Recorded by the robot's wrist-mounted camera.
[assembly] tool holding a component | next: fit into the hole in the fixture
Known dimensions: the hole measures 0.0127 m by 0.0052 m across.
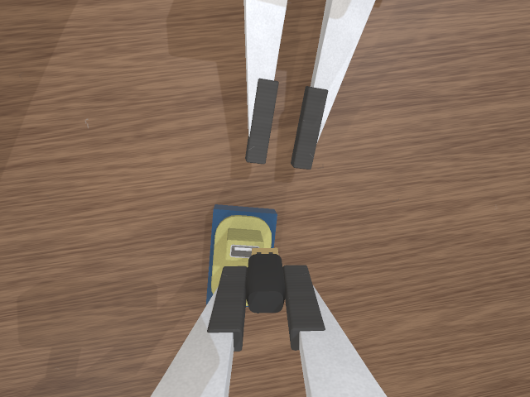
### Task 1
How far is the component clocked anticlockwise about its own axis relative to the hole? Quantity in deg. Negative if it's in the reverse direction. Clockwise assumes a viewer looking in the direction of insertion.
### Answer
7

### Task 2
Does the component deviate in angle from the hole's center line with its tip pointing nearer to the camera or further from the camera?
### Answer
nearer

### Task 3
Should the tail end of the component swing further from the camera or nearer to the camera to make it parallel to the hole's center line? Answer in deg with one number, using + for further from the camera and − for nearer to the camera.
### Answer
-5

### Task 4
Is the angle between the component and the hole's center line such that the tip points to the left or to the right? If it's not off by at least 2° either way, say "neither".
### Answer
right

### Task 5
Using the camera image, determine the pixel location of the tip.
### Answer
[264, 252]

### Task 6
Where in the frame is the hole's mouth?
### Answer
[244, 251]

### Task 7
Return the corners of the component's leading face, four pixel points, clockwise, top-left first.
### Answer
[251, 248], [277, 247], [277, 256], [252, 257]

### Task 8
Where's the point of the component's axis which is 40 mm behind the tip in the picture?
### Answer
[265, 300]

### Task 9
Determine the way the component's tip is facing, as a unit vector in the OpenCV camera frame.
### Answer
[-0.01, -0.26, 0.97]

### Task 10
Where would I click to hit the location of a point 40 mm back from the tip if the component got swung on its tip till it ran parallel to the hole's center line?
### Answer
[275, 289]

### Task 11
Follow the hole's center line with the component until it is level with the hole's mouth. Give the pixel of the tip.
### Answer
[264, 250]
